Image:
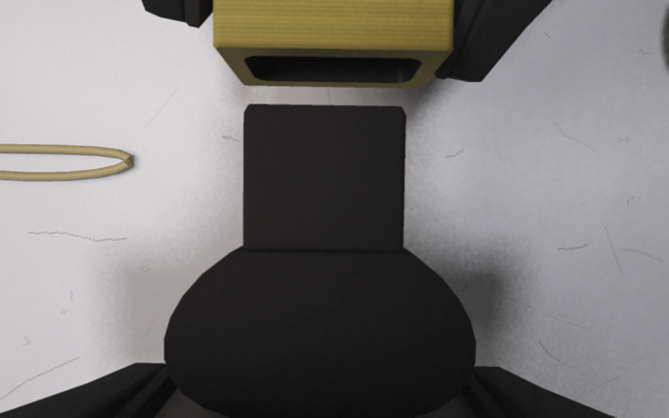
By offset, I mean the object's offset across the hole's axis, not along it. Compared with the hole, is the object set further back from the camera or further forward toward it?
Further forward

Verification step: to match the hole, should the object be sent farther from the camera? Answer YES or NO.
YES

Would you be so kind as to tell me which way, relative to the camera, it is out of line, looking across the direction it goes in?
Toward the camera

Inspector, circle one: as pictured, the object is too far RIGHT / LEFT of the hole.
Left

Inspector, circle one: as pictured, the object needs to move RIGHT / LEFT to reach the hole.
Right
